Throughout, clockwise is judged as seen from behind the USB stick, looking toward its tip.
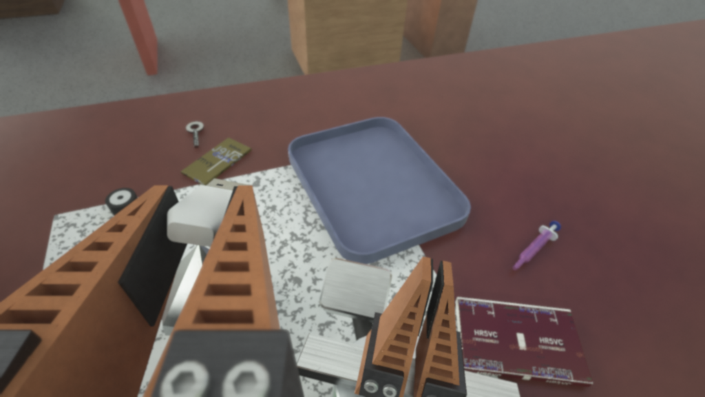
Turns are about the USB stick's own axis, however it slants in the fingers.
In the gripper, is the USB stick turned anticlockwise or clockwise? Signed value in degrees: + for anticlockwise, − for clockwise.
-11
